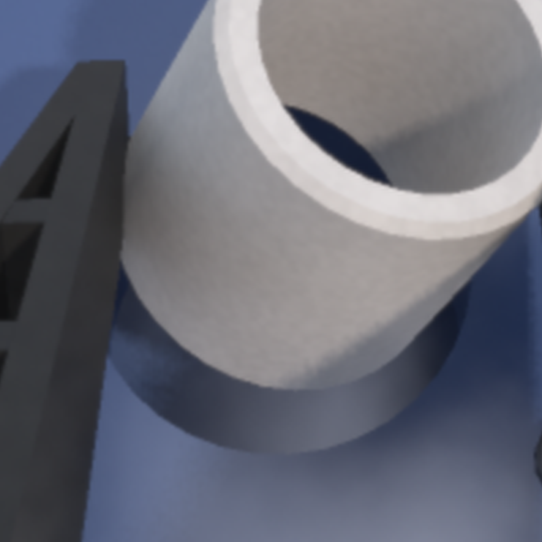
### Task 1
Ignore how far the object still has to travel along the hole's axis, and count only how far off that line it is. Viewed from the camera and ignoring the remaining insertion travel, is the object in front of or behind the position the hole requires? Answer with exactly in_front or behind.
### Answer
behind
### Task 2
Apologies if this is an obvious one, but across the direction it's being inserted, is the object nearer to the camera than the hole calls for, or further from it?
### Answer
further
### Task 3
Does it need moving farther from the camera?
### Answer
No.
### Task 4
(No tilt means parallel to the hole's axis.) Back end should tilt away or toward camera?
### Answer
toward
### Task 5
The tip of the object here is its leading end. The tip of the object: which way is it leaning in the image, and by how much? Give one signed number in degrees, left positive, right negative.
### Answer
20°
